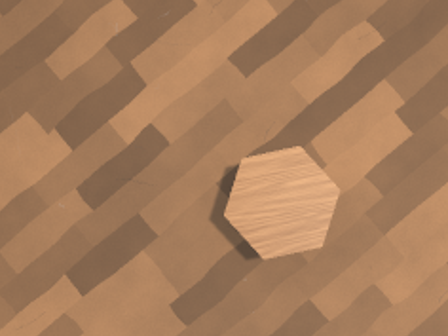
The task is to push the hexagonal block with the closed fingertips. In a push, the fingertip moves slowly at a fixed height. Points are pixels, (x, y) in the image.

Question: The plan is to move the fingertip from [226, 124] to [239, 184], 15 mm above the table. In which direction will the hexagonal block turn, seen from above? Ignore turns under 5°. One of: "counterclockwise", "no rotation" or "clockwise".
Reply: counterclockwise

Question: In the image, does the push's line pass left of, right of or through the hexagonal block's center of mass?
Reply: Left of it

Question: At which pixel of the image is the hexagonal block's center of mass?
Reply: [279, 205]

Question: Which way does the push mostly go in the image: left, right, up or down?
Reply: down
